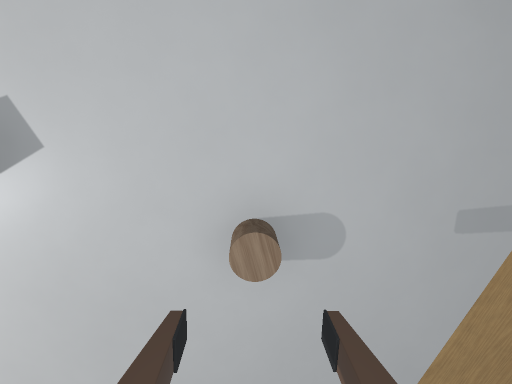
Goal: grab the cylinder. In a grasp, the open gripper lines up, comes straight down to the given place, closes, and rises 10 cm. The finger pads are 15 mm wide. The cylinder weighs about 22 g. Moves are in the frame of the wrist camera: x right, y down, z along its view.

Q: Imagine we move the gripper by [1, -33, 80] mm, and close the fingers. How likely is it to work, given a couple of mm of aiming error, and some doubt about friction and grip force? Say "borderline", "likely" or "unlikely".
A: borderline

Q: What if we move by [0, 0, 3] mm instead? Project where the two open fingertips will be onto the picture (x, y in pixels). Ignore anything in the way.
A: [188, 320] and [320, 321]

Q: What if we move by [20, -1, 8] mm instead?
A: [234, 313] and [360, 313]

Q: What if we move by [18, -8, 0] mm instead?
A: [226, 307] and [360, 307]

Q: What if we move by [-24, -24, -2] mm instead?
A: [131, 271] and [270, 272]

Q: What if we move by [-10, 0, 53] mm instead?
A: [192, 283] and [286, 284]

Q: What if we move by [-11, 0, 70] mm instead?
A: [196, 275] and [282, 276]

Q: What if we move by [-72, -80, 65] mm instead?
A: [106, 161] and [196, 163]
